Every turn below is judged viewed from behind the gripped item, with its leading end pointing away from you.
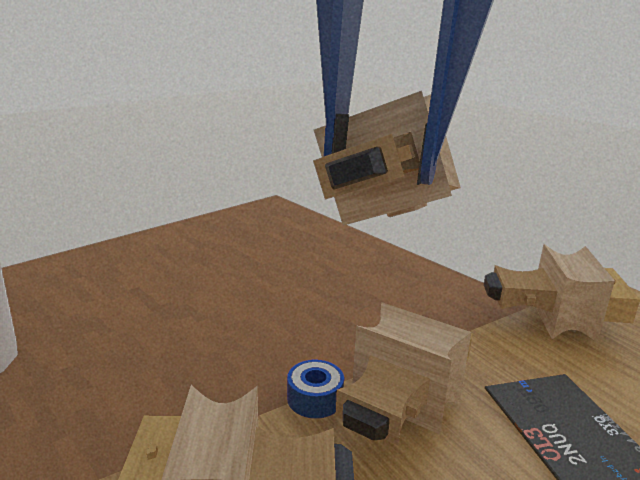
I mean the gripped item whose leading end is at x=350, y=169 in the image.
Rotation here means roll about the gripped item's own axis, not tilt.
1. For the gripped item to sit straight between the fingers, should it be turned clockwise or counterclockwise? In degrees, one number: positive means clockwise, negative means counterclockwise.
-24.5
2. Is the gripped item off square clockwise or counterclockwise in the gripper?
clockwise
